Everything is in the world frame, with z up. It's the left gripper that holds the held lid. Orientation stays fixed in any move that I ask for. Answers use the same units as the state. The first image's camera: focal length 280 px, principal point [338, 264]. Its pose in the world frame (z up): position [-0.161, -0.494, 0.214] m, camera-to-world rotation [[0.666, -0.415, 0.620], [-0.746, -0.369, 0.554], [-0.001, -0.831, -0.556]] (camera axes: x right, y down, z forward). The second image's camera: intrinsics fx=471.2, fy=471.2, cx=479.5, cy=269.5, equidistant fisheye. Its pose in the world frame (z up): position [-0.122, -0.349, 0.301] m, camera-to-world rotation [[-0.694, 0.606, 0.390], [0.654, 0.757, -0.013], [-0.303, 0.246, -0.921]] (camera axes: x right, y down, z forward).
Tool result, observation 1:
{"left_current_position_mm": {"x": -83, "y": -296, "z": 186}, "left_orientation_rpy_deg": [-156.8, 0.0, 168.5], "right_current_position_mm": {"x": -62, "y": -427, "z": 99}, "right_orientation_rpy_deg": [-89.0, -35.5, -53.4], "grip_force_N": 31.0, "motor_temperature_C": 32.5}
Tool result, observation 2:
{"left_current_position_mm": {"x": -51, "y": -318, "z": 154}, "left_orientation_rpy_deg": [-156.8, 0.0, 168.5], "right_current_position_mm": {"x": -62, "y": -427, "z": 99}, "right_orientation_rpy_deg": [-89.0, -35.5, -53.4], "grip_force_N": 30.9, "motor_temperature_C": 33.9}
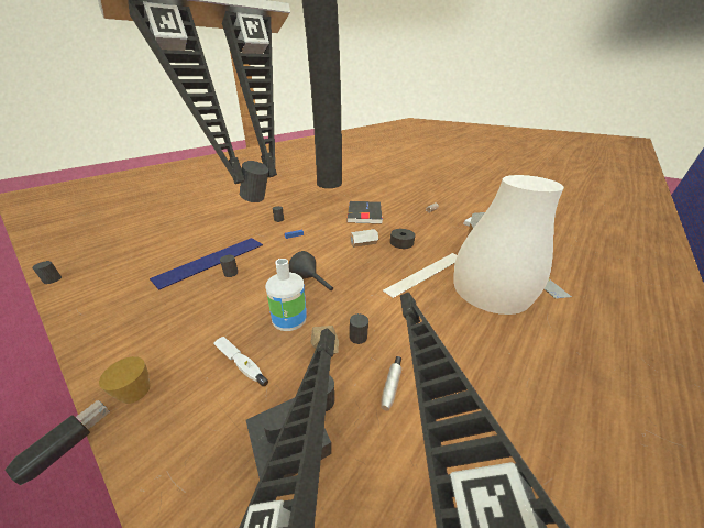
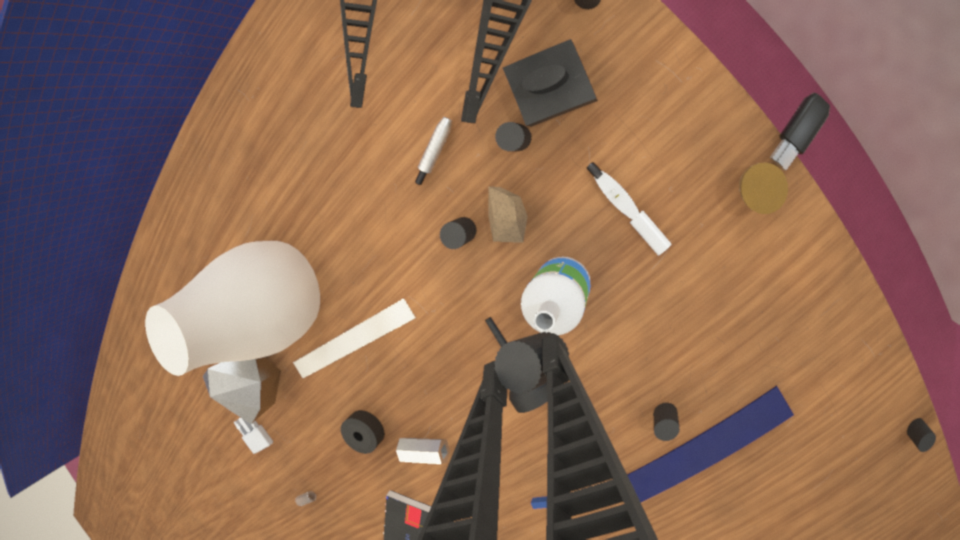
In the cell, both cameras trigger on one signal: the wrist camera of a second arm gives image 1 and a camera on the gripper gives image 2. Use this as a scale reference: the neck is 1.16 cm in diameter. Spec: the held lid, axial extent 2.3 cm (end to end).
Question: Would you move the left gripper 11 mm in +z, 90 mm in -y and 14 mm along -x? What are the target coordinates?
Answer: {"x": -65, "y": -408, "z": 165}

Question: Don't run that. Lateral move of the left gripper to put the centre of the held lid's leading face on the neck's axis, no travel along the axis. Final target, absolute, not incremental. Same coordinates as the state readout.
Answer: {"x": -32, "y": -317, "z": 154}

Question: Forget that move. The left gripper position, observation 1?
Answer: {"x": -83, "y": -296, "z": 186}
